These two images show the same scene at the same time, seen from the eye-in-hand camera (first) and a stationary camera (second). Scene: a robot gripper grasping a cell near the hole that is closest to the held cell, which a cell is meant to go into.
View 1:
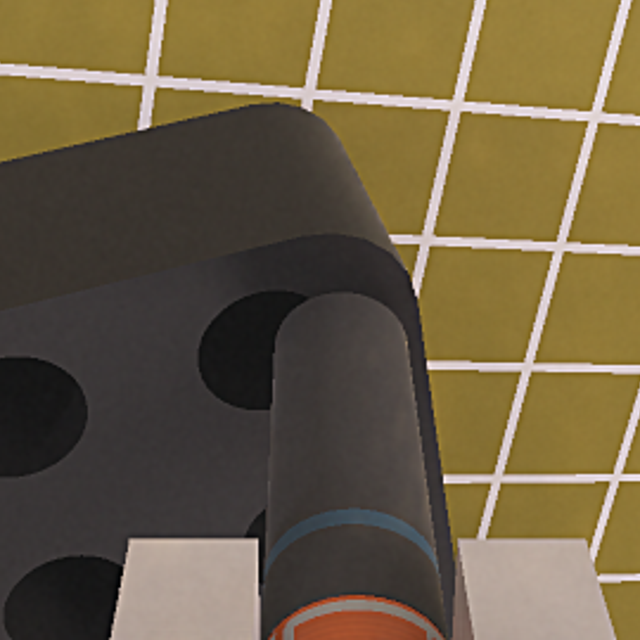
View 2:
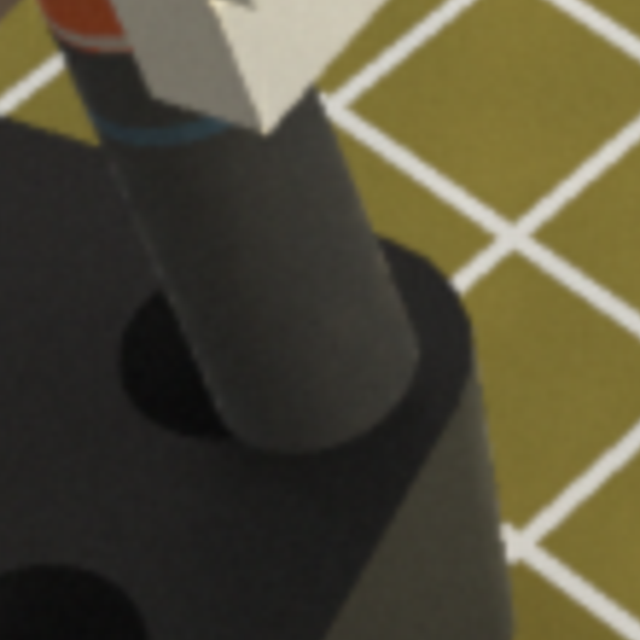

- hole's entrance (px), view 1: (268, 351)
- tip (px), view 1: (340, 346)
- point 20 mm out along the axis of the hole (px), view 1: (304, 488)
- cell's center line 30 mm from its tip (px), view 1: (351, 578)
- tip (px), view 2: (318, 377)
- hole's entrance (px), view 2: (227, 349)
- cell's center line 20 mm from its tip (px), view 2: (234, 174)
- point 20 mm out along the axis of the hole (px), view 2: (186, 167)
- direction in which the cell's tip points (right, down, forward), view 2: [0.22, 0.72, 0.66]
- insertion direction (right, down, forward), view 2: [0.05, 0.66, 0.75]
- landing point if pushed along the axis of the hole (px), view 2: (321, 389)
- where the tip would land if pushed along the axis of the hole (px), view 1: (338, 338)
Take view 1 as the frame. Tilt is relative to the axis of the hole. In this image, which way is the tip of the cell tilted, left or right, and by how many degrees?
Right, 11 degrees
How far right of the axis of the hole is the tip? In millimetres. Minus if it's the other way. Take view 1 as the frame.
7.6
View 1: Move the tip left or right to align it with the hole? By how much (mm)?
left, 7.6 mm
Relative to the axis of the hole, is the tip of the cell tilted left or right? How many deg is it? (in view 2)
right, 8 degrees
